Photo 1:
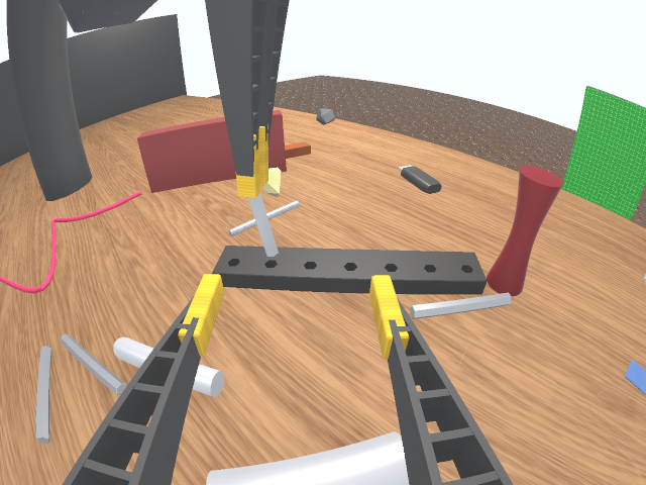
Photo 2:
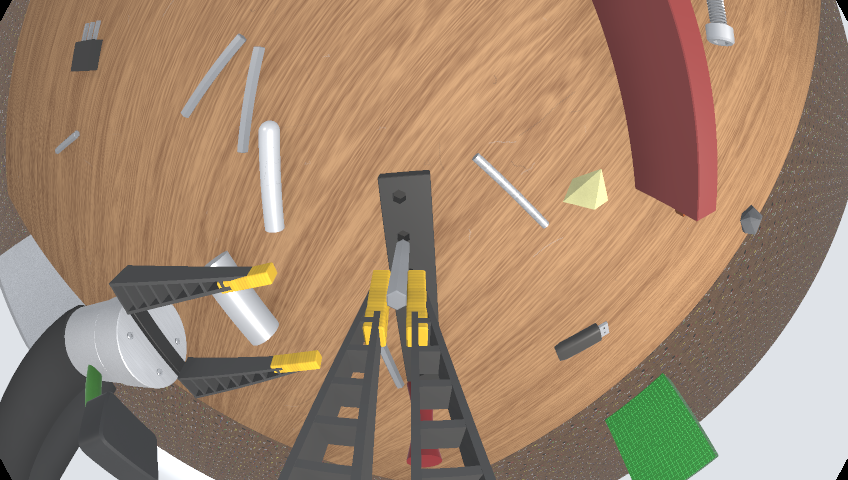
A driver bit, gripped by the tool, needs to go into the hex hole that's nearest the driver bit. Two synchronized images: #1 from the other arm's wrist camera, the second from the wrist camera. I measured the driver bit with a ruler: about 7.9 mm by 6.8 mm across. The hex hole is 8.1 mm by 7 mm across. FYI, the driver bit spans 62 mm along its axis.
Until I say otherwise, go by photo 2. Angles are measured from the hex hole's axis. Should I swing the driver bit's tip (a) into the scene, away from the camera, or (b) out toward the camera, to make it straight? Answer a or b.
b
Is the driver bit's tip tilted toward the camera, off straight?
No.
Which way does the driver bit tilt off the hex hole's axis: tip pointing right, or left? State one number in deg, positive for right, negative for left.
1
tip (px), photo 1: (272, 253)
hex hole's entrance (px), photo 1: (271, 264)
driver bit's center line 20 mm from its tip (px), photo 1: (263, 224)
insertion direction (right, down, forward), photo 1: [0.03, 0.81, 0.59]
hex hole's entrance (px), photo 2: (403, 236)
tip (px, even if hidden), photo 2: (403, 246)
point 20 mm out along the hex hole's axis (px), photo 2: (401, 253)
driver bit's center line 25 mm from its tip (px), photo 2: (401, 262)
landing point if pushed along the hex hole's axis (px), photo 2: (403, 239)
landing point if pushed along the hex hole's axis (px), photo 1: (274, 264)
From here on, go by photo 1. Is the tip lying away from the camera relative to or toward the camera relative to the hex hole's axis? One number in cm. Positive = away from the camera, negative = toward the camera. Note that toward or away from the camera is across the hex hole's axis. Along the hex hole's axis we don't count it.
-0.06
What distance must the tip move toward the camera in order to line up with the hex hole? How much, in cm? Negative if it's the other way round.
-0.06
